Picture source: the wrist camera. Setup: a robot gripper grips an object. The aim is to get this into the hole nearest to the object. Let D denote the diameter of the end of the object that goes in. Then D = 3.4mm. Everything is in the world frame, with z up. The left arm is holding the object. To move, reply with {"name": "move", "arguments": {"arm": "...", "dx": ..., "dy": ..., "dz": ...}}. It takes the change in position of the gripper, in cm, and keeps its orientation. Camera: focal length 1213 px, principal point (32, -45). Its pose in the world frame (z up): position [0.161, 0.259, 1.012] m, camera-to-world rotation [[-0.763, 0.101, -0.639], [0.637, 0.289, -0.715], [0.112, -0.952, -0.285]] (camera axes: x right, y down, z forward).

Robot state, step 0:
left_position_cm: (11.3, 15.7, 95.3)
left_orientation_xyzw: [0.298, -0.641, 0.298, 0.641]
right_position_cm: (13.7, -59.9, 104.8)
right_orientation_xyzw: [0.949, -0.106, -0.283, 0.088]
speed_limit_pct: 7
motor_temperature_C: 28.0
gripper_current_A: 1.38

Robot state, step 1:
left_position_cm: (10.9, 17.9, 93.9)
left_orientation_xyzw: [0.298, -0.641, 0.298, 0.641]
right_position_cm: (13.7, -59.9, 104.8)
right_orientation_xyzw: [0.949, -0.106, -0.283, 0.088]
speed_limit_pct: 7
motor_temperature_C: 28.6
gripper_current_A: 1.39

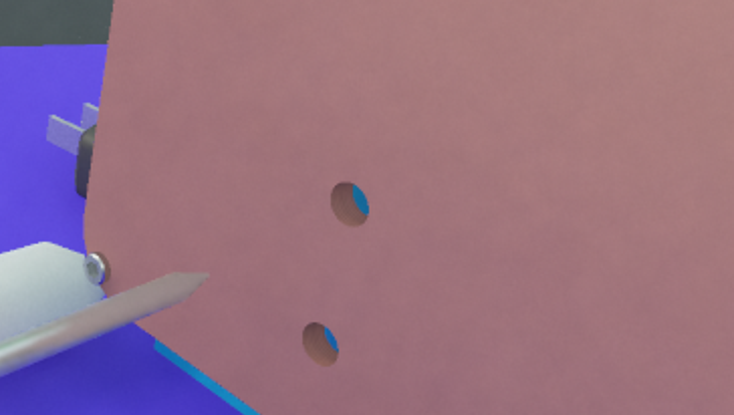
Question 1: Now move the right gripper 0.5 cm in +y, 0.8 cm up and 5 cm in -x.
{"name": "move", "arguments": {"arm": "right", "dx": -5.0, "dy": 0.5, "dz": 0.8}}
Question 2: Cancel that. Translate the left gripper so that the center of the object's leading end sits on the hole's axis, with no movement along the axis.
{"name": "move", "arguments": {"arm": "left", "dx": 0.0, "dy": 0.0, "dz": 0.2}}
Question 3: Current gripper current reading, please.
1.39 A
